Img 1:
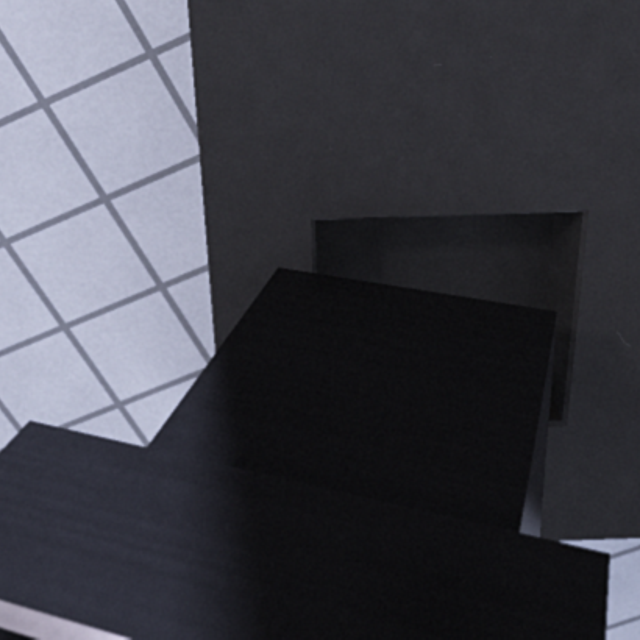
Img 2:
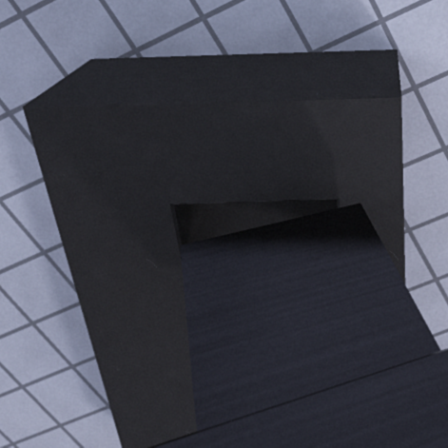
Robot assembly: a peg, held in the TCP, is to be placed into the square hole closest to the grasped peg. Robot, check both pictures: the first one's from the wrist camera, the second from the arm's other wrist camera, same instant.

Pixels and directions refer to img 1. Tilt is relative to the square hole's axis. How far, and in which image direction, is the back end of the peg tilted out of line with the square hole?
18° to the left

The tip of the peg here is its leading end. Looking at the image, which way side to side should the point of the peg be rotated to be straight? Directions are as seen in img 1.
Left

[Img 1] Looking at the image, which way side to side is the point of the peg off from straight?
Right

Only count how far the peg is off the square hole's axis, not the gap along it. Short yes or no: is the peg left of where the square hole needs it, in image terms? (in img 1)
Yes

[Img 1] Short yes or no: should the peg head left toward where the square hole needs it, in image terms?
No

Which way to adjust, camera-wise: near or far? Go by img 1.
Near.

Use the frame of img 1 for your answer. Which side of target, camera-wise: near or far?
Far.

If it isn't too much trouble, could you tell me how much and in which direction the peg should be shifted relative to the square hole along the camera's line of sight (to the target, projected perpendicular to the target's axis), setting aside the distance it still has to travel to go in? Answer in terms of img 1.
2.3 mm toward the camera

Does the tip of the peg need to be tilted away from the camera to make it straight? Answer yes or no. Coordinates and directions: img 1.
no

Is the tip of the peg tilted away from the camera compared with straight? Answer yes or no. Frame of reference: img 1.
yes

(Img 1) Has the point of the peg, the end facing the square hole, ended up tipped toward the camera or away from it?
Away from it
